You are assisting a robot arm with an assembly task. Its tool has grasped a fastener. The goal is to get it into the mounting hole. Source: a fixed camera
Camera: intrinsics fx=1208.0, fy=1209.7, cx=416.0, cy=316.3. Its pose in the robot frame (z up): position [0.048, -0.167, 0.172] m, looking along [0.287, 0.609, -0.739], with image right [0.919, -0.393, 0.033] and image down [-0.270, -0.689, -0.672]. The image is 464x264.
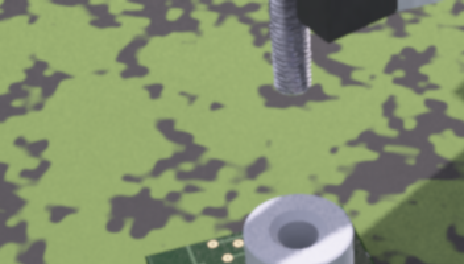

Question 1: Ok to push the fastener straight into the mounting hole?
Yes. It's lined up and straight, so slide it straight in.

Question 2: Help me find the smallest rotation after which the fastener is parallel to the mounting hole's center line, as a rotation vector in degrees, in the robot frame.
[0, 0, 0]

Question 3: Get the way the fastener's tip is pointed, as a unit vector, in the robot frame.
[0.00, 0.00, -1.00]

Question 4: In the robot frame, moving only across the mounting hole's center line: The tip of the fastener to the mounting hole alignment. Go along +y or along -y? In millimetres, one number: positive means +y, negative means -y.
0.0
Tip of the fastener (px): [292, 84]
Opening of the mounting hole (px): [298, 229]
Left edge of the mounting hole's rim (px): [277, 230]
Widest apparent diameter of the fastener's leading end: 37 px
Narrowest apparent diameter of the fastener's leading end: 22 px
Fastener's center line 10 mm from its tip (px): [289, 30]
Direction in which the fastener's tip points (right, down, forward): [-0.03, 0.67, 0.74]
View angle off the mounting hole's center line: 46 degrees
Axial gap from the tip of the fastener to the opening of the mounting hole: 31.0 mm
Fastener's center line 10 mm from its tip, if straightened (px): [290, 30]
